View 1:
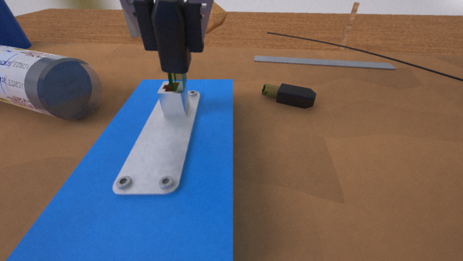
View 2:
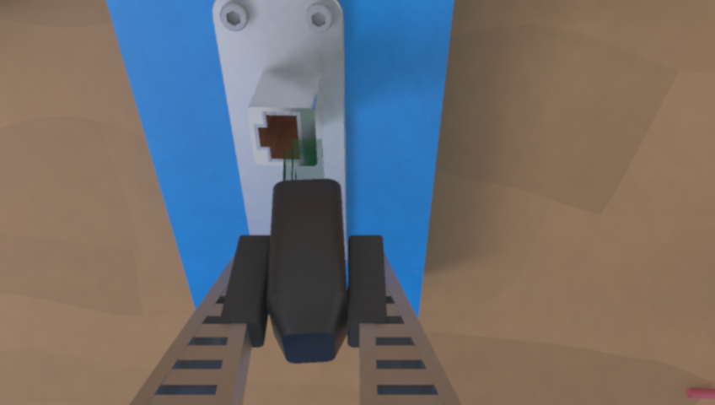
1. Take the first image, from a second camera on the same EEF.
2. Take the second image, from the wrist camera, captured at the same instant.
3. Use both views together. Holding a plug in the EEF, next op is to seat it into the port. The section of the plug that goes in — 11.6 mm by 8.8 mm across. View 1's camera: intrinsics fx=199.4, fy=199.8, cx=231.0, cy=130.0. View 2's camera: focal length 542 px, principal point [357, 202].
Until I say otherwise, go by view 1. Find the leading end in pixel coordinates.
[179, 86]

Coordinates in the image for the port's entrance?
[172, 86]

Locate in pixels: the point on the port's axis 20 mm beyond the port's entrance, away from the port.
[165, 55]

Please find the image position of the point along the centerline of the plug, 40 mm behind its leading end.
[171, 15]

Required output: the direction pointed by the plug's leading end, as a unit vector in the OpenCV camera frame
[-0.10, 0.64, 0.76]

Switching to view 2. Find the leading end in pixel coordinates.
[308, 157]

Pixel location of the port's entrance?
[283, 137]

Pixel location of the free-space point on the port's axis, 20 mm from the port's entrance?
[269, 191]

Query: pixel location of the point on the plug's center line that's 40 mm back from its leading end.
[309, 309]

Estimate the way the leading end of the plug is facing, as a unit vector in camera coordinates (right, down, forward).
[-0.06, -0.75, 0.66]

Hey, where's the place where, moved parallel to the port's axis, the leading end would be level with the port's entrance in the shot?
[309, 151]

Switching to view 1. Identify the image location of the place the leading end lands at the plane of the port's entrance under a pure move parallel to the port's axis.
[180, 89]

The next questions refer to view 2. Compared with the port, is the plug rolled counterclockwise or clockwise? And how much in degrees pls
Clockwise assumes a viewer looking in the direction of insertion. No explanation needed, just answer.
0°

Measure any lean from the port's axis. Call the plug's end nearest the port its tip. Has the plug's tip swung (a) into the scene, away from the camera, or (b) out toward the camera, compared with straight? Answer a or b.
b

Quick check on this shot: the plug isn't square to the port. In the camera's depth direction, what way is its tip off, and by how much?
Toward the camera, 8°

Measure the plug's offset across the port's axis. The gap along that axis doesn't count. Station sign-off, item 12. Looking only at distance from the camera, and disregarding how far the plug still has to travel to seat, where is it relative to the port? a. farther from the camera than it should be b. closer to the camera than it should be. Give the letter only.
a

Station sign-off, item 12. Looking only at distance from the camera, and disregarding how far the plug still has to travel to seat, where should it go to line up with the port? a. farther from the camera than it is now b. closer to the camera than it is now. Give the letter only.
b

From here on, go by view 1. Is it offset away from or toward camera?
Toward

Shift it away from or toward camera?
Away
